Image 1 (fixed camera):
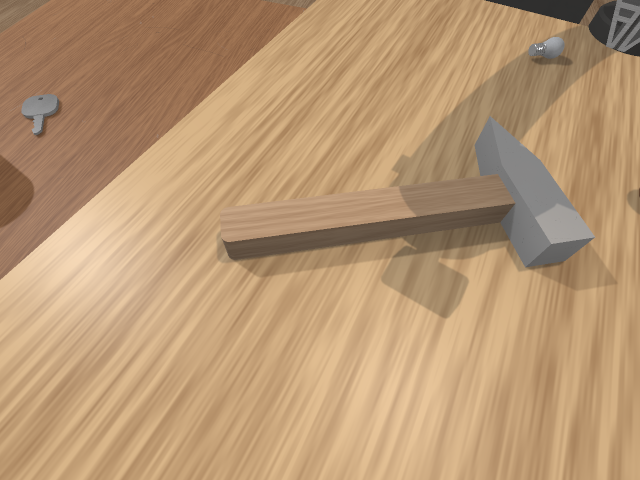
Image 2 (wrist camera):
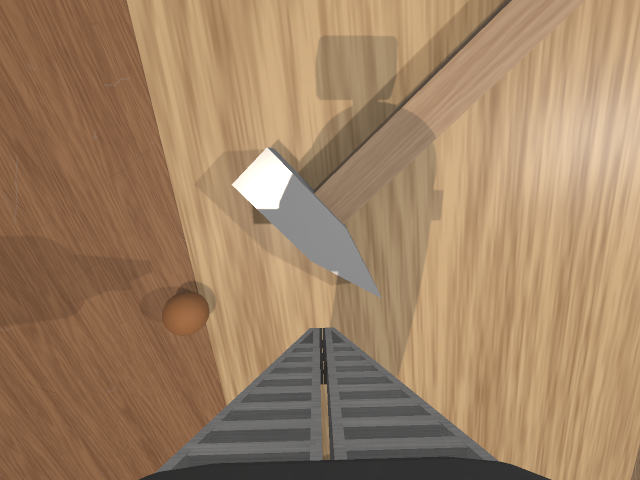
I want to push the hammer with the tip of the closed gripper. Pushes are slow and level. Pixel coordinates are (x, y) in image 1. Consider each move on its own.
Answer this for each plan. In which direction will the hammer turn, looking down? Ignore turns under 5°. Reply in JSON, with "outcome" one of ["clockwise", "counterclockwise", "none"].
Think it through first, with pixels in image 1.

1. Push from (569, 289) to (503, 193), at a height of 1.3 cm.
Center of mass: (508, 198)
Looking along the push, its line passes 0.1 cm right of the center of mass.
That leaves almost no lever to turn it.
Answer: {"outcome": "none"}

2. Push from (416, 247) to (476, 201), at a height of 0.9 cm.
Center of mass: (508, 198)
Looking along the push, its line passes 1.4 cm left of the center of mass.
Pushing on the left turns it clockwise.
Answer: {"outcome": "clockwise"}

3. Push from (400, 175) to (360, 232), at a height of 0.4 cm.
Center of mass: (508, 198)
Looking along the push, its line passes 7.7 cm right of the center of mass.
Pushing on the right turns it counterclockwise.
Answer: {"outcome": "counterclockwise"}
